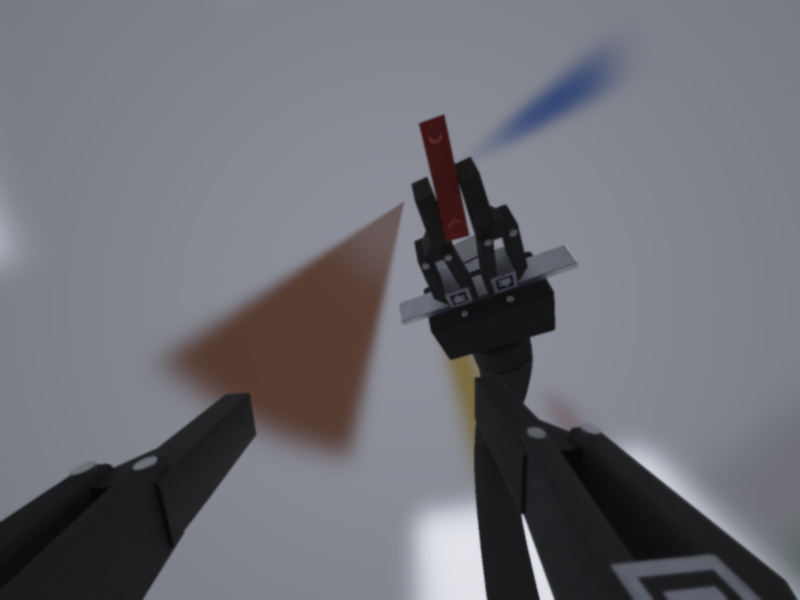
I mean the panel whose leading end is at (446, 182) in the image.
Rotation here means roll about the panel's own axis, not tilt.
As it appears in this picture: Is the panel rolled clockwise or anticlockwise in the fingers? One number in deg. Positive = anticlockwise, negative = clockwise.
-7

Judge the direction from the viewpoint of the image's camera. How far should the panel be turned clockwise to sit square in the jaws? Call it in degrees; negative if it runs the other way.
-7

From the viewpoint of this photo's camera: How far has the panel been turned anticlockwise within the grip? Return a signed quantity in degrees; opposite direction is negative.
-7
